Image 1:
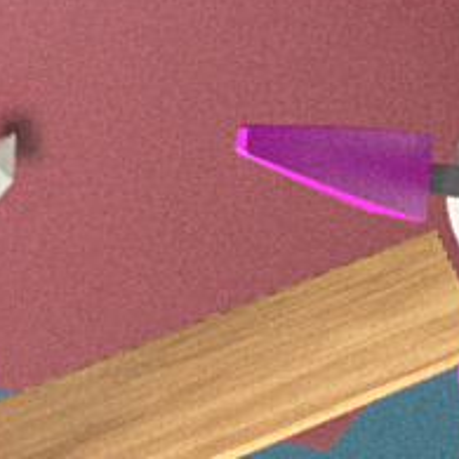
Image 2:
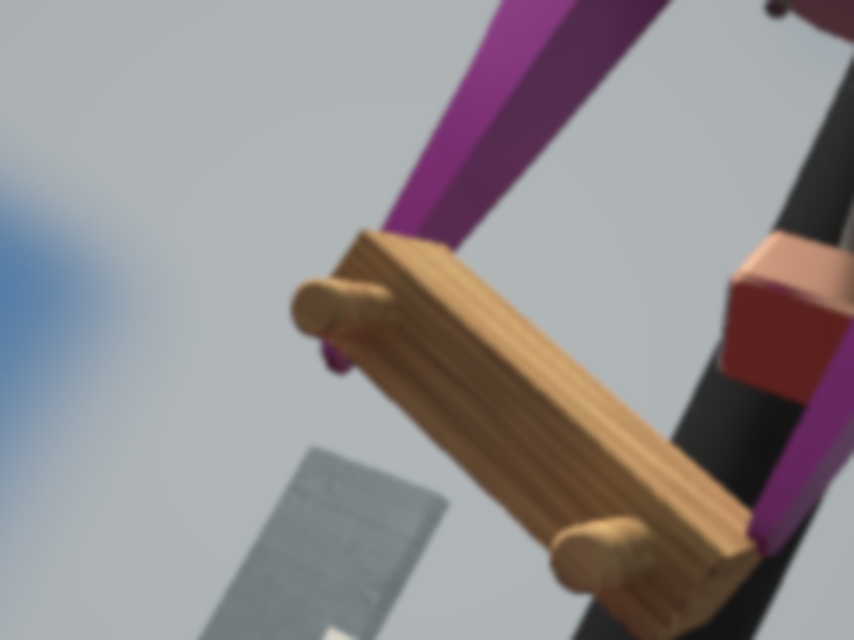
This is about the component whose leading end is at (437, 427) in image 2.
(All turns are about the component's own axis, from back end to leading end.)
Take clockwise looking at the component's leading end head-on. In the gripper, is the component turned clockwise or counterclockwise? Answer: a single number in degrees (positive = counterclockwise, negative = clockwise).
-20
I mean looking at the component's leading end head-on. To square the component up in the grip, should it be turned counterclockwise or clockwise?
counterclockwise
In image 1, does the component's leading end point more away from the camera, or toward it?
away
